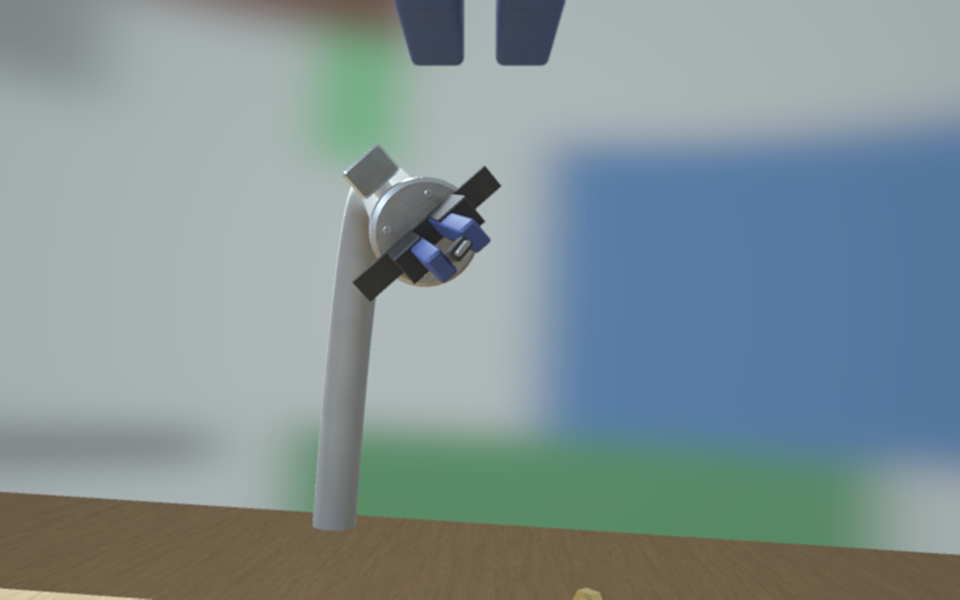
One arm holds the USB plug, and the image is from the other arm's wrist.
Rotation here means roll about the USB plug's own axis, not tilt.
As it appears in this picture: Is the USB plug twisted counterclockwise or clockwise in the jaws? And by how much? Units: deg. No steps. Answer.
9° counterclockwise
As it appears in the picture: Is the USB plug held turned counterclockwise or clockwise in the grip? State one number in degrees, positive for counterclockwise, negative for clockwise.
9
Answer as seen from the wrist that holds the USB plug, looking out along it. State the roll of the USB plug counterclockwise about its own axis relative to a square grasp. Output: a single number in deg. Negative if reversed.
-9
